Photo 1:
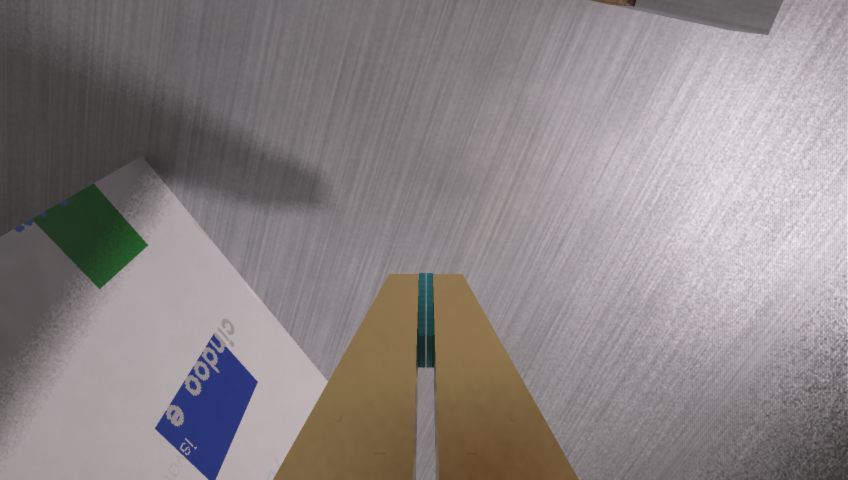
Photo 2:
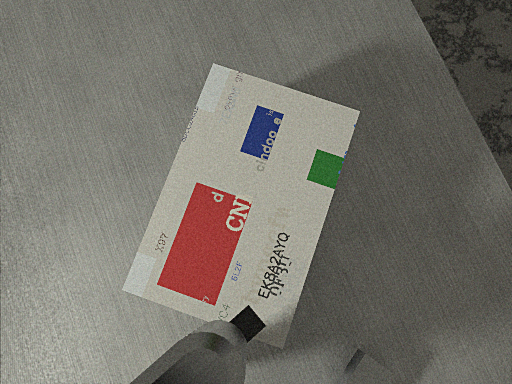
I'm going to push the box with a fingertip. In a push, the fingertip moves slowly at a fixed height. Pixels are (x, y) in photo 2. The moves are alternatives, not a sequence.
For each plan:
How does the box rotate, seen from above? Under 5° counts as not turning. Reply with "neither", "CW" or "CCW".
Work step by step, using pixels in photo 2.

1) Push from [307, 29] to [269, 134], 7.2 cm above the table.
Center of mass: [247, 209]
The line of the push goes through the center of mass.
That leaves almost no lever to turn it.
Answer: neither

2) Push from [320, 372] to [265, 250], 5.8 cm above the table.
Center of mass: [247, 209]
Looking along the push, its line passes 0.1 cm left of the center of mass.
The fingertip meets that side 47° from head-on, so it slides along it, and the force ends up left of the center of mass.
That turns it clockwise.
Answer: CW

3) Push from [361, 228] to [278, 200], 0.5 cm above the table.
Center of mass: [247, 209]
Looking along the push, its line passes 1.9 cm right of the center of mass.
Pushing on the right turns it counterclockwise.
Answer: CCW

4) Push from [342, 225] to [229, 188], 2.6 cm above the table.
Center of mass: [247, 209]
Looking along the push, its line passes 1.2 cm right of the center of mass.
Pushing on the right turns it counterclockwise.
Answer: CCW

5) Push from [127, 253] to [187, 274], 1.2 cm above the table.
Center of mass: [247, 209]
Looking along the push, its line passes 4.9 cm right of the center of mass.
Pushing on the right turns it counterclockwise.
Answer: CCW

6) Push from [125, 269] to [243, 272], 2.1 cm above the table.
Center of mass: [247, 209]
Looking along the push, its line passes 3.7 cm right of the center of mass.
Pushing on the right turns it counterclockwise.
Answer: CCW

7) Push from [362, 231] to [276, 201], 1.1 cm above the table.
Center of mass: [247, 209]
Looking along the push, its line passes 1.6 cm right of the center of mass.
Pushing on the right turns it counterclockwise.
Answer: CCW
